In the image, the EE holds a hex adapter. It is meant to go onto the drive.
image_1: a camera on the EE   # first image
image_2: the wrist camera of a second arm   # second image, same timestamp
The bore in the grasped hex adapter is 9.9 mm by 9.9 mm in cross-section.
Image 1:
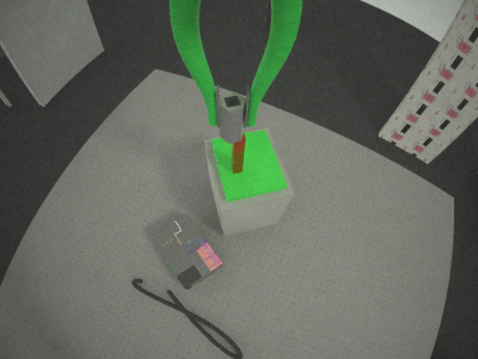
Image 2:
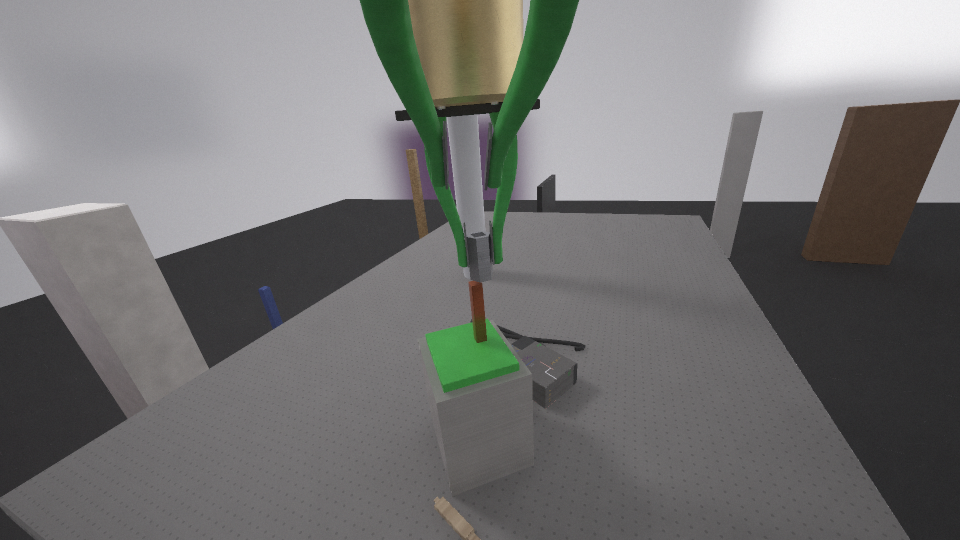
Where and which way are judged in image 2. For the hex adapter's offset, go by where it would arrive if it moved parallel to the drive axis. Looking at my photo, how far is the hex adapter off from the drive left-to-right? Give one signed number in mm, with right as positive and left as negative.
+5.8 mm
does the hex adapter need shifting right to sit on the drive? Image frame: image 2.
no
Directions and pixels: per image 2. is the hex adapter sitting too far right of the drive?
yes
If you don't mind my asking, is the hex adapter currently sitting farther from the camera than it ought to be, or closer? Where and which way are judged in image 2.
farther
